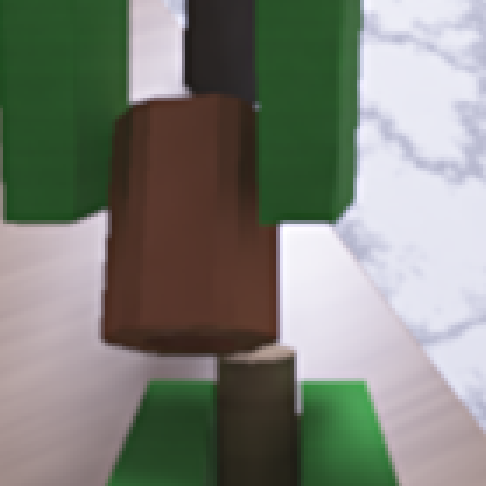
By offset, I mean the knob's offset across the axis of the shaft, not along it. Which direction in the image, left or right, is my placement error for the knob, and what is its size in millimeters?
Left, 5.9 mm

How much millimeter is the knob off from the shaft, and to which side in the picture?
5.9 mm to the left

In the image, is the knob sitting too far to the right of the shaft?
No

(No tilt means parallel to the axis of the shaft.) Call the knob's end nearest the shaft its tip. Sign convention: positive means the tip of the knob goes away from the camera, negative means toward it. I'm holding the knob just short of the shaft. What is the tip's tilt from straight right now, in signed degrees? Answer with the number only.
-21

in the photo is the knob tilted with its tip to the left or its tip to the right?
left

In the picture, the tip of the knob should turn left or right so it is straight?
right

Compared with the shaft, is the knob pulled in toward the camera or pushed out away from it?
Pulled in

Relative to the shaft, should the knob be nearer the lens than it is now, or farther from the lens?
Farther
